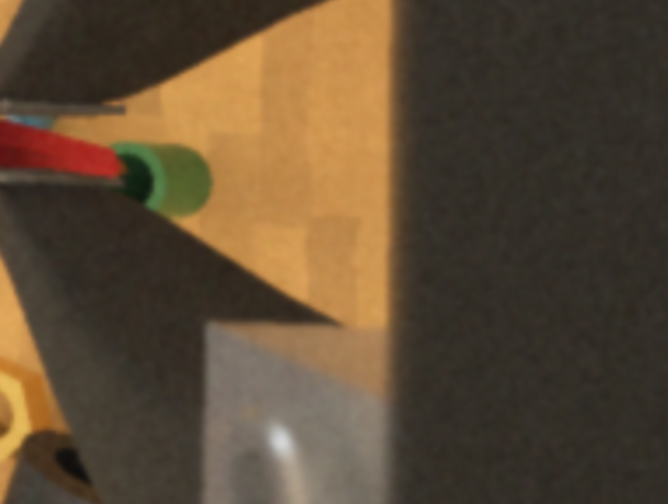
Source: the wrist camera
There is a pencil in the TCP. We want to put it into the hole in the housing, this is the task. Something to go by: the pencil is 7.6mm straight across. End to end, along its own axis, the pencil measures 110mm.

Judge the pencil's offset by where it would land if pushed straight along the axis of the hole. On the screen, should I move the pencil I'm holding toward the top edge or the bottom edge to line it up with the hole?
bottom
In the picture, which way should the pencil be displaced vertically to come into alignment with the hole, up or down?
Down
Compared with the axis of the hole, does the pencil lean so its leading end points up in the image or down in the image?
Down
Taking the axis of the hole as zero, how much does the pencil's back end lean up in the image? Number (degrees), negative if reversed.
+4
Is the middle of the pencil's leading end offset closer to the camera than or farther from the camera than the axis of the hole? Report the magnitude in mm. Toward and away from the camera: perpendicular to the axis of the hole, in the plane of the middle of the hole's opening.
Closer, 4.1 mm
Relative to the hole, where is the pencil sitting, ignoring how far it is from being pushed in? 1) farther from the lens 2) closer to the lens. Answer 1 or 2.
2
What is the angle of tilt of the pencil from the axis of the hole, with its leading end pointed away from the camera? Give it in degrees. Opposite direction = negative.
+6
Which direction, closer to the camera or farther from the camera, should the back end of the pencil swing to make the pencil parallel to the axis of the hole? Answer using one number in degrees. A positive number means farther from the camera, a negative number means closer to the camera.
+6
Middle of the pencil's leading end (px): [126, 170]
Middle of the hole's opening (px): [126, 182]
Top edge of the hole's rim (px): [124, 152]
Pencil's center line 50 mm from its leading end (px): [23, 147]
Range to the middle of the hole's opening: 21.0 cm
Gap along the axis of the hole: 9.0 mm
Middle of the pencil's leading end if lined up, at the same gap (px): [106, 182]
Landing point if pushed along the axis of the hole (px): [145, 170]
